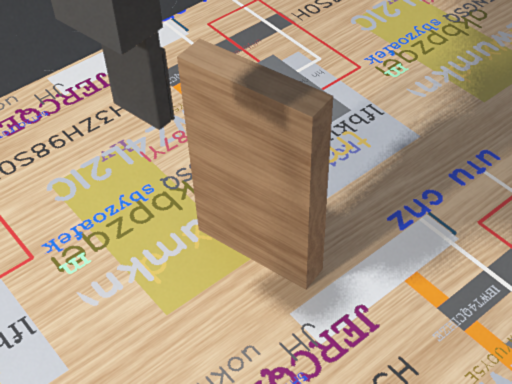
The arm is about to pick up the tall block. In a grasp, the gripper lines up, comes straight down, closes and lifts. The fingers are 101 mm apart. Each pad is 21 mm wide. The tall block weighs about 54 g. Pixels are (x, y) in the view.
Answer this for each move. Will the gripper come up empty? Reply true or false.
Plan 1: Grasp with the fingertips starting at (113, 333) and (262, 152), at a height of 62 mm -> true
